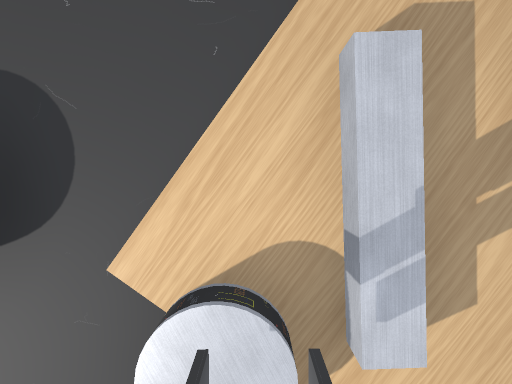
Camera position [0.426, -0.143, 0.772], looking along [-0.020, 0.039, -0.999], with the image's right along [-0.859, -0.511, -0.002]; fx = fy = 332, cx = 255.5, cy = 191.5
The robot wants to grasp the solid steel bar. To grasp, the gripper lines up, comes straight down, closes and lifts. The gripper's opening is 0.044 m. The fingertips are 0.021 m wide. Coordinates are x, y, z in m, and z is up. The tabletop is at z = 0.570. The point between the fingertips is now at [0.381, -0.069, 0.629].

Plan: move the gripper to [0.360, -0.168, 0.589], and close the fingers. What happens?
It's held firmly, and lifts cleanly.
